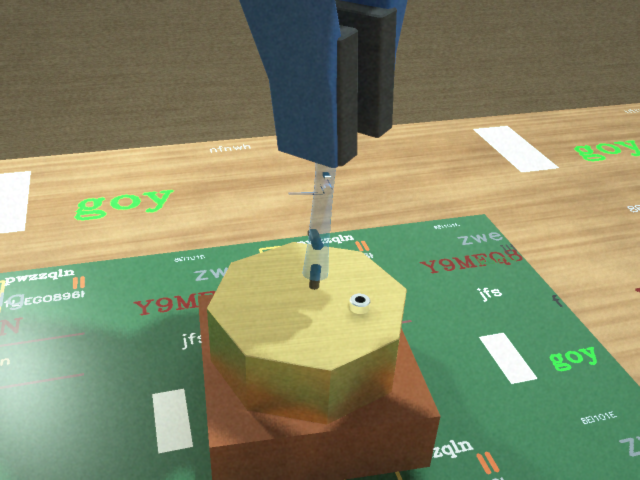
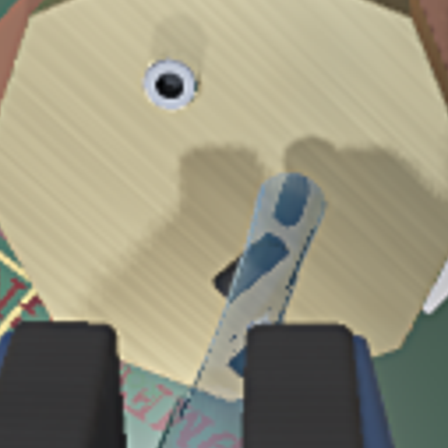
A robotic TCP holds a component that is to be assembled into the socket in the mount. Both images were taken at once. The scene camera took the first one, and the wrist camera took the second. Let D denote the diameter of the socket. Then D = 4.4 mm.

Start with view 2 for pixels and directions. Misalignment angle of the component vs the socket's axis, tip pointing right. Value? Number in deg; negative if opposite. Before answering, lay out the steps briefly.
Tip at [297, 185]
50 mm back along its center line: [225, 393]
If it were straight, that would be at [269, 395]
The difference has a component of 41.8 px left
At about 9.77 px/mm, that's 41.8 / 9.77 = 4.3 mm
Its back end leans asin(4.3 / 50) = 5° that way, so its tip points right
Answer: 5
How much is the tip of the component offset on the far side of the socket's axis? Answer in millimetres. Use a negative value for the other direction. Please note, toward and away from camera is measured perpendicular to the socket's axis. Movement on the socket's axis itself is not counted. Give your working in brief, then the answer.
View 2: tip at [297, 185], socket at [169, 85]
View 1: tip at [314, 286], socket at [360, 299]
Let g be the gap along the axis, d the offset away from view 2's camera, and s the offset to the right in view 2
s ≈ 21.6 mm
In view 2 it looks 5.4 mm out along the axis: 0.39 g + 0.91 d - 0.15 s = 5.4
In view 1 it looks 2.9 mm out along the axis: 0.78 g + 0.43 d - 0.45 s = 2.9
Solving: g = 14.3 mm, d = 3.4 mm
Answer: 3.4
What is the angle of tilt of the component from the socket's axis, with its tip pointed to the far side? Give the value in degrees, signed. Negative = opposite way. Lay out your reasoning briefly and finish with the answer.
If it were straight, the component would be seen about 26° from end-on
It's seen about 27° from end-on
Its back end leans 27 - 26 = 1° to the far side, so its tip points to the near side
Answer: -1
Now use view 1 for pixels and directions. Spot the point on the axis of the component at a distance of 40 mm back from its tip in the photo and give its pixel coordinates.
[323, 188]
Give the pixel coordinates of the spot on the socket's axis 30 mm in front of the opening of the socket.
[366, 236]
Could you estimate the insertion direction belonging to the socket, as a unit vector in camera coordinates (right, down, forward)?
[-0.05, 0.82, 0.57]
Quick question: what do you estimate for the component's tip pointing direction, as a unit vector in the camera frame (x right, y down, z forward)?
[-0.09, 0.86, 0.50]
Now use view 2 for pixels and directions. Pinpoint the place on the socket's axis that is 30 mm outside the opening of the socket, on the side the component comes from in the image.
[132, 169]
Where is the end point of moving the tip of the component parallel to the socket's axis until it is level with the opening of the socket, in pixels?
[303, 144]
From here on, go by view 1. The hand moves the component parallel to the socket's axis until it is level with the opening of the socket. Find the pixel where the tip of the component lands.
[312, 317]
